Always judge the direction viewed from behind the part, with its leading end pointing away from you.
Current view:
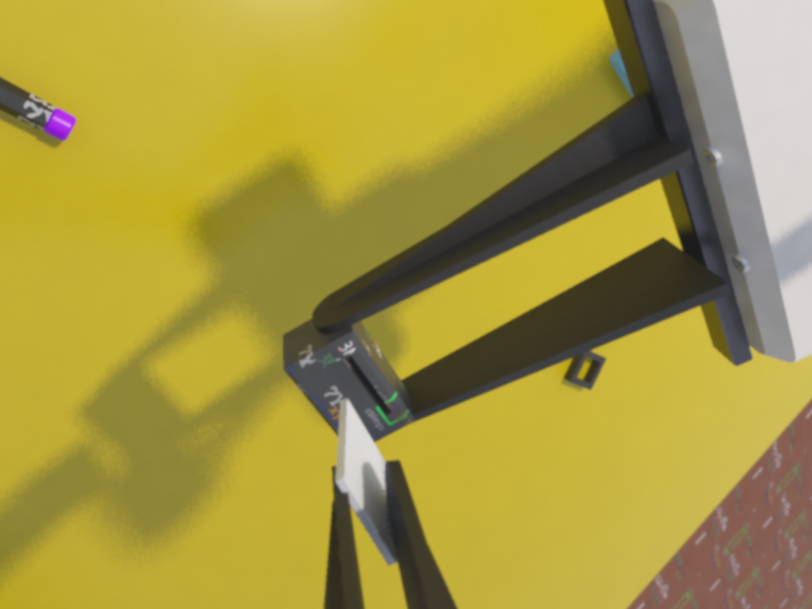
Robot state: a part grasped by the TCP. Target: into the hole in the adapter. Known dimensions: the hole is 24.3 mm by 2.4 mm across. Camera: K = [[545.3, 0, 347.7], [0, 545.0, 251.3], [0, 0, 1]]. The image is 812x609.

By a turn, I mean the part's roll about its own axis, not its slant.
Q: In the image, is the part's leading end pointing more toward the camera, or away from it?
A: Away
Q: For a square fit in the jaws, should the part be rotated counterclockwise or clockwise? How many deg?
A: 26° clockwise
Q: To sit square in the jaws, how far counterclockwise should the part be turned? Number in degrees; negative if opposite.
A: -26
